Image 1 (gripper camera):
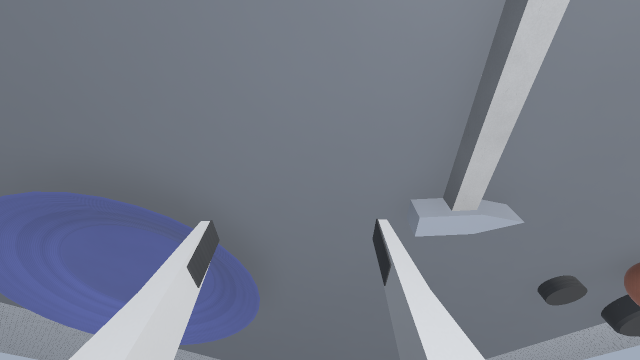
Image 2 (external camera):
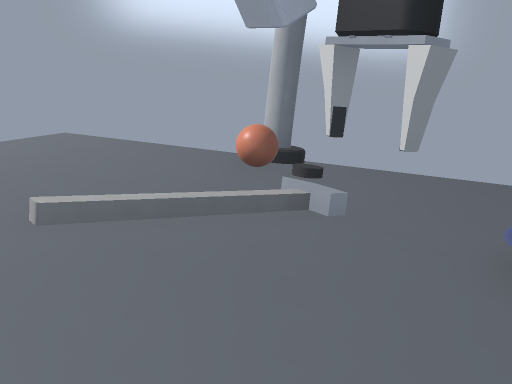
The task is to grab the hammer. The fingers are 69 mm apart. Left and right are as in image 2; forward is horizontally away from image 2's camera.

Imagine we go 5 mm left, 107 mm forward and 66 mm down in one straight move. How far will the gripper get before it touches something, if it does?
About 105 mm
